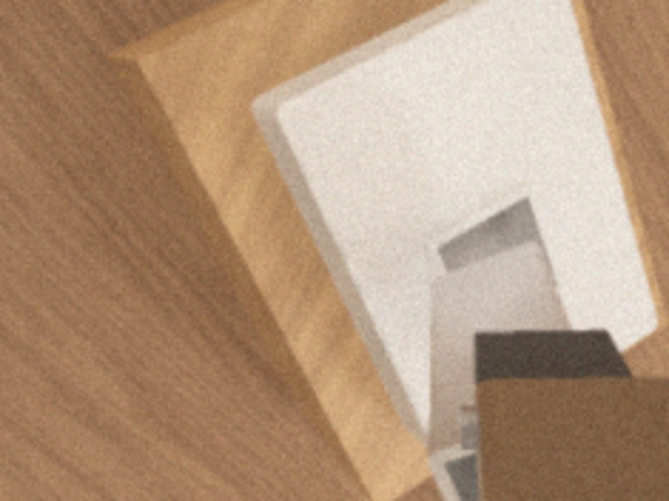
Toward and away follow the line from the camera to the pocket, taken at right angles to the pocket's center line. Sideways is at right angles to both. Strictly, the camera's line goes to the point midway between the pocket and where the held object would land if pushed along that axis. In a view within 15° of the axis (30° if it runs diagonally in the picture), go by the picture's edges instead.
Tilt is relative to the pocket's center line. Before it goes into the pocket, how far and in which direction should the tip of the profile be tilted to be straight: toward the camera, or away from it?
21° toward the camera

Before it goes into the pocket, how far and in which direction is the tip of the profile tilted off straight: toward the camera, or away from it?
21° away from the camera

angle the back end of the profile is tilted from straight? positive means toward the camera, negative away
+21°

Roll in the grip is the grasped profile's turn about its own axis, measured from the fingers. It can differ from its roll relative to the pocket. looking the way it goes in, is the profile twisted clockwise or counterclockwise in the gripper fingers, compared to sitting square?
counterclockwise

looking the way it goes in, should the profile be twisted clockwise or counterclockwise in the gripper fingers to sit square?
clockwise

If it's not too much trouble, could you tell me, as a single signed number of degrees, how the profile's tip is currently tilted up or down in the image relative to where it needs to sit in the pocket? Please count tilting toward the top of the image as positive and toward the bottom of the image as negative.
+15°

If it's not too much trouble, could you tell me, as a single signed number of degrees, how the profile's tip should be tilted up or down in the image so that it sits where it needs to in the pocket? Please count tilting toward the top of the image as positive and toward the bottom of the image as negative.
-15°

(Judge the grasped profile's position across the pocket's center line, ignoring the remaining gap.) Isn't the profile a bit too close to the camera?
Yes

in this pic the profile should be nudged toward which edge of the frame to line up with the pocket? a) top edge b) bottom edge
a
